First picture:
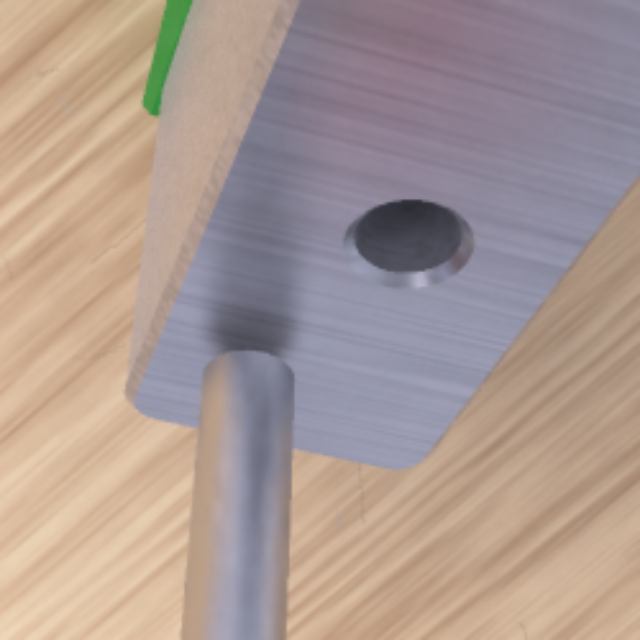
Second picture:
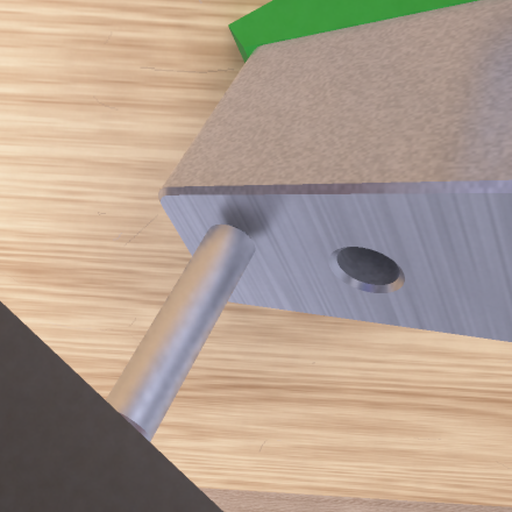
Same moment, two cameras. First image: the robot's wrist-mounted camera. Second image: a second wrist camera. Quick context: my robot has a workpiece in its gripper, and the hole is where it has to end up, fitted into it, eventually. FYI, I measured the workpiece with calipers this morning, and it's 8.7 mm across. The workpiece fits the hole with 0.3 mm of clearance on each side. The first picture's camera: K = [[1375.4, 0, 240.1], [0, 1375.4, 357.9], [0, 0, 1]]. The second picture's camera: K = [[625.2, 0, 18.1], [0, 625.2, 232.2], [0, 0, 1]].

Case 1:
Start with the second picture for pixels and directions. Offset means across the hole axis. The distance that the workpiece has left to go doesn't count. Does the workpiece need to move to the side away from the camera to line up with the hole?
No

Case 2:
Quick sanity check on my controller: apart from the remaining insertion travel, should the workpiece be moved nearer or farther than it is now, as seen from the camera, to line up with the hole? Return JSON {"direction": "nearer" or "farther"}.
{"direction": "nearer"}

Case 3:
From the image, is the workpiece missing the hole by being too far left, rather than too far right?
Yes

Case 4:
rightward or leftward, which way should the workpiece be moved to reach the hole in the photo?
rightward

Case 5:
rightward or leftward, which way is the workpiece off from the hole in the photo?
leftward
